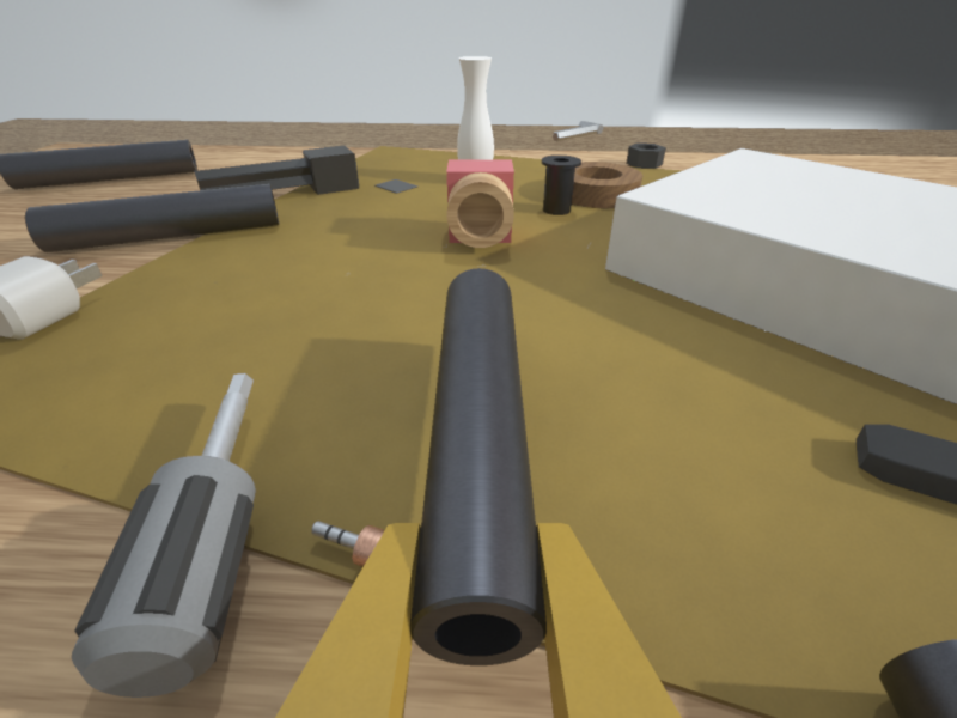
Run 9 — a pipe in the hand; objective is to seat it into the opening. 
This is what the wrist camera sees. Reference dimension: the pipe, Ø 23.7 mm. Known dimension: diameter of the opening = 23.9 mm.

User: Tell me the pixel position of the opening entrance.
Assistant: [480, 216]
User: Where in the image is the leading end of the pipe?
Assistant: [479, 298]
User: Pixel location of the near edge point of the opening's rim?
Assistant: [480, 192]
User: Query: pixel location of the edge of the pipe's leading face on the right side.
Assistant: [511, 297]
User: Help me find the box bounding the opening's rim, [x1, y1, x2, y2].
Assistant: [457, 192, 503, 238]
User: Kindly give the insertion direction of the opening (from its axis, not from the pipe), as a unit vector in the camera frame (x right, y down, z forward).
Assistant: [0.00, -0.58, 0.81]
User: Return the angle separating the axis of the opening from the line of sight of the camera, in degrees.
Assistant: 20°
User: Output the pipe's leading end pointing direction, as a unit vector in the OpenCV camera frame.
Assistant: [0.00, -0.58, 0.81]
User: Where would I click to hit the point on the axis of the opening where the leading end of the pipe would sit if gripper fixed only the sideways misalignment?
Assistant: [481, 303]
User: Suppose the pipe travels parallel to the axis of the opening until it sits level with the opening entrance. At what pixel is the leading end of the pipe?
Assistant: [478, 212]
